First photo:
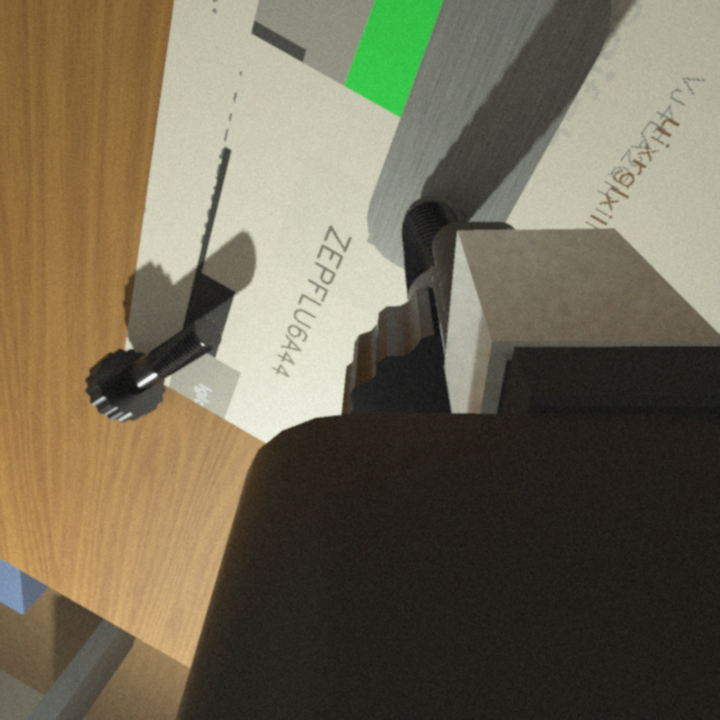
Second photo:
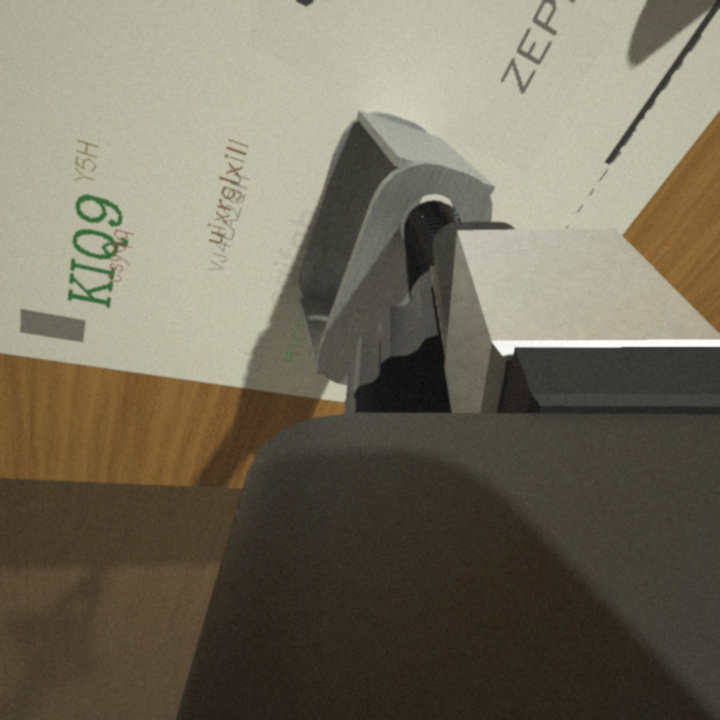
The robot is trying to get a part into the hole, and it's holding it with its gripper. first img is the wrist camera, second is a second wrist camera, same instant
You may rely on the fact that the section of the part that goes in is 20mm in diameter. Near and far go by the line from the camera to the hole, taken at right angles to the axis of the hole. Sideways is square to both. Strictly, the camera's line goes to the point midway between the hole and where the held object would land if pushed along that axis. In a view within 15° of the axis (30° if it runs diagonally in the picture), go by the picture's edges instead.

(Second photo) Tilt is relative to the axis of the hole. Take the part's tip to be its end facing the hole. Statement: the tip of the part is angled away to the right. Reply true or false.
true
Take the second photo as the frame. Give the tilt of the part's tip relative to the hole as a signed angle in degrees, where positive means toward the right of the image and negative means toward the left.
+9°
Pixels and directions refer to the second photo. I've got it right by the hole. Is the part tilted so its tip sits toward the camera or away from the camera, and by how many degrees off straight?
Tip away from the camera, 13°
